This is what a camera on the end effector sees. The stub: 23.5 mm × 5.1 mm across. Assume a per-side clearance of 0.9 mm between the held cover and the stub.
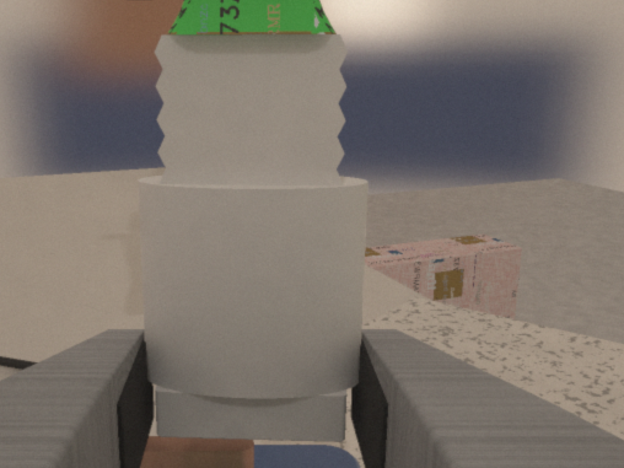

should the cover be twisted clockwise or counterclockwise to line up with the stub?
counterclockwise
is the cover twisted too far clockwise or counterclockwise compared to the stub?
clockwise
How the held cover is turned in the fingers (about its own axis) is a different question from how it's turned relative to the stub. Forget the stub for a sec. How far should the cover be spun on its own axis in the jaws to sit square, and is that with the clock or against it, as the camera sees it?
3 degrees against the clock
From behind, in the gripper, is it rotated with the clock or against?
with
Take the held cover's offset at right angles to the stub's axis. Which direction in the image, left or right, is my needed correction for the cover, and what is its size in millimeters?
Left, 11.4 mm
